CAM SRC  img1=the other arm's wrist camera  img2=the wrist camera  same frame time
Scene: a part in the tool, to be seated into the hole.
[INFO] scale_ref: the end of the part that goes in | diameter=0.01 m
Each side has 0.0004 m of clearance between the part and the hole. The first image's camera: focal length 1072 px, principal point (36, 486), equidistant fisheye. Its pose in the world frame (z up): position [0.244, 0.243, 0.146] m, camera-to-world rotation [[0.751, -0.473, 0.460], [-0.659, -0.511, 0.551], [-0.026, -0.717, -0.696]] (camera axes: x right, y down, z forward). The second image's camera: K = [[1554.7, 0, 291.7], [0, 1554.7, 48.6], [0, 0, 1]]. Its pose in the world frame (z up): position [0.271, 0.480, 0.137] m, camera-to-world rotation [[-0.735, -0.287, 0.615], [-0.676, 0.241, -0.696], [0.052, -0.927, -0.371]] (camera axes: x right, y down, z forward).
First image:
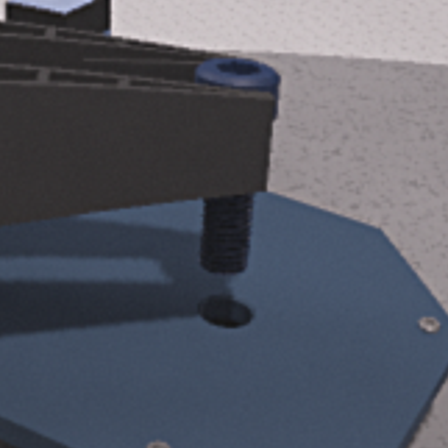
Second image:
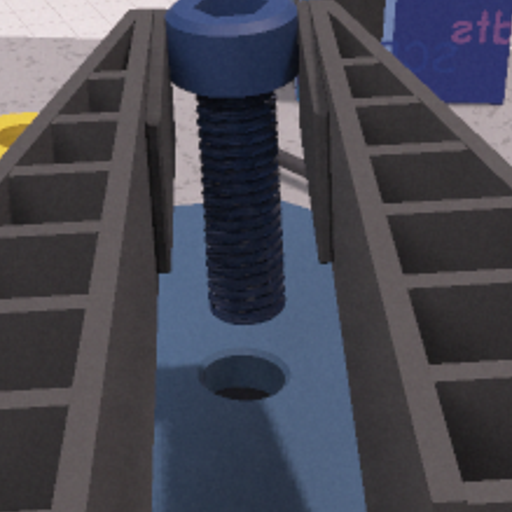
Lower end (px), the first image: (223, 264)
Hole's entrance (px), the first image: (226, 310)
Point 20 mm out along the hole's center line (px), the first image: (234, 226)
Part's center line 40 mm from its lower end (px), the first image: (238, 71)
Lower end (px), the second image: (247, 306)
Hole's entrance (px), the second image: (243, 373)
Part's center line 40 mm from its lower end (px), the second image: (231, 9)
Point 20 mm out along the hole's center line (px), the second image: (250, 237)
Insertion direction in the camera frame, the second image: [-0.05, 0.93, 0.37]
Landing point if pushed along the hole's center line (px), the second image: (243, 380)
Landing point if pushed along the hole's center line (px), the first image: (219, 310)
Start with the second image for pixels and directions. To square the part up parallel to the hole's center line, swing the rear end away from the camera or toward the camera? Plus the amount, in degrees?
0°
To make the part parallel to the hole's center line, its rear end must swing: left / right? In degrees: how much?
Right, 5°
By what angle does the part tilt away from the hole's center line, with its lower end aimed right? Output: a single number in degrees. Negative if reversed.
+5
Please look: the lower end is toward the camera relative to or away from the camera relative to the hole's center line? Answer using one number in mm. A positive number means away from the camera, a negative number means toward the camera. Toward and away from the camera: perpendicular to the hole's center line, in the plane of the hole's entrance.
-2
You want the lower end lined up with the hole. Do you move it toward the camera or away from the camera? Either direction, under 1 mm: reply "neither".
Away
